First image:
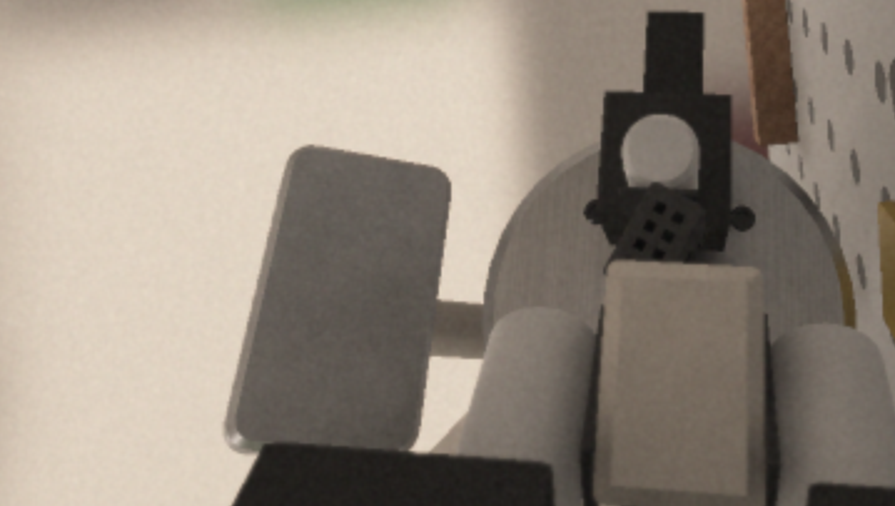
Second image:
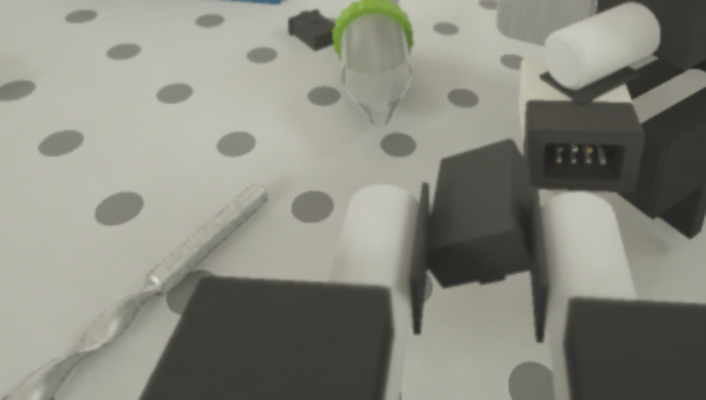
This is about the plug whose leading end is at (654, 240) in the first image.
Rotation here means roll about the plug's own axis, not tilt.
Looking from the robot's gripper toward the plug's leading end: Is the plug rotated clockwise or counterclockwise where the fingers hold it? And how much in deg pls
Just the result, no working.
27 degrees counterclockwise
